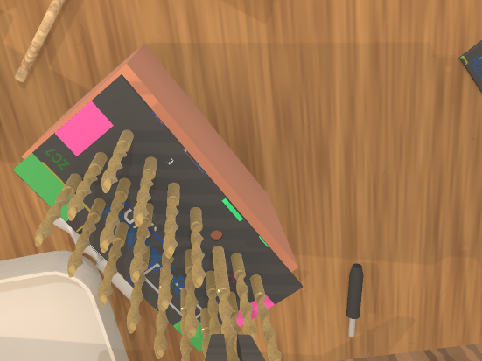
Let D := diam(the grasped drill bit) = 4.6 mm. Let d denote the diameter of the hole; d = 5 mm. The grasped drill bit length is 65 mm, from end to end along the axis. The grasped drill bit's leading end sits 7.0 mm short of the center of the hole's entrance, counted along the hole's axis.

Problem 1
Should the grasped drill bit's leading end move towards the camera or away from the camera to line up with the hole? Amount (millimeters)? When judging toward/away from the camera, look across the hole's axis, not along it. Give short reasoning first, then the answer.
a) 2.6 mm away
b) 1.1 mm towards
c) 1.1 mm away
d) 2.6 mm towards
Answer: Leading end at (217, 250), hole at (216, 235)
Gap along the axis ≈ 7.0 mm
Pushed straight in, it lands at (216, 241)
Its miss has a component of 5.6 px away from the camera
Scale that way ≈ 2.15 px/mm
Offset = 5.6 / 2.15 = 2.6 mm
So: d

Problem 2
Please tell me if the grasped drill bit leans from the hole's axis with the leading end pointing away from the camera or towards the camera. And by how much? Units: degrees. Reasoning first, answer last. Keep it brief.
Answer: Leading end at (217, 250)
50 mm back along its center line: (228, 334)
If it were straight, that would be at (228, 334)
The difference has a component of 0.0 px away from the camera
At about 2.69 px/mm, that's 0.0 / 2.69 = 0.0 mm
Its back end leans asin(0.0 / 50) = 0° that way
So: 0 degrees
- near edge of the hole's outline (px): (215, 230)
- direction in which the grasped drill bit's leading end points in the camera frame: [0.01, -0.39, 0.92]
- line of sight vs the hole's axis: 29 degrees
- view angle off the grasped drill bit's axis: 30 degrees
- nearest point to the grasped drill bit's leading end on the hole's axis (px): (217, 244)
